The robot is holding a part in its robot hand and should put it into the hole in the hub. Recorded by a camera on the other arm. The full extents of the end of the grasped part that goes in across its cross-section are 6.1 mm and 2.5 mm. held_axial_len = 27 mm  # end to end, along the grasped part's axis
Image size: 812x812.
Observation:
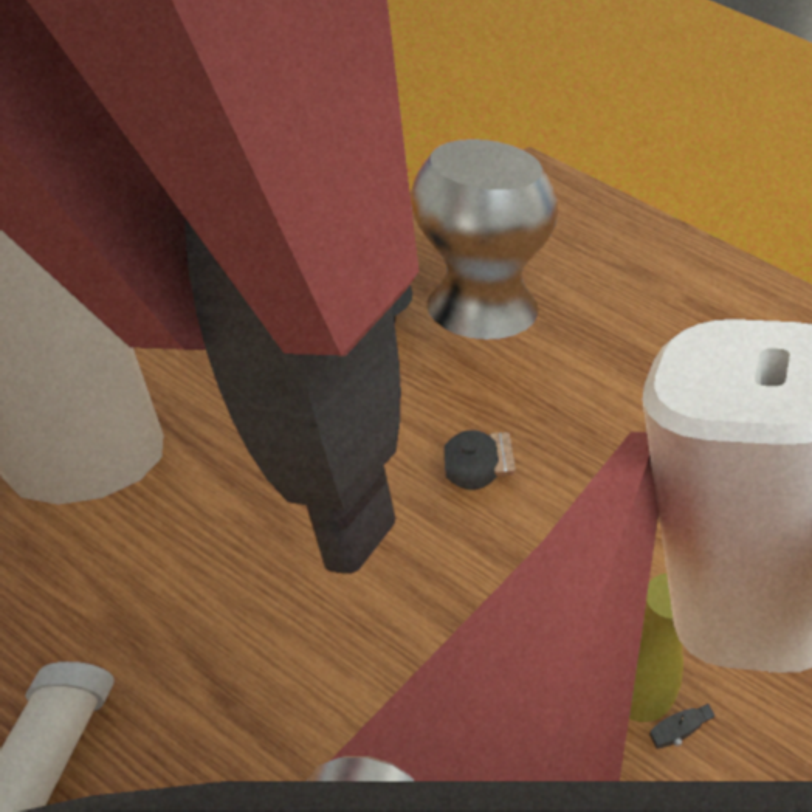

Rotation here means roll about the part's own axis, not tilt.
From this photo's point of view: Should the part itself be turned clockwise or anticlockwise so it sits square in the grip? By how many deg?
0°
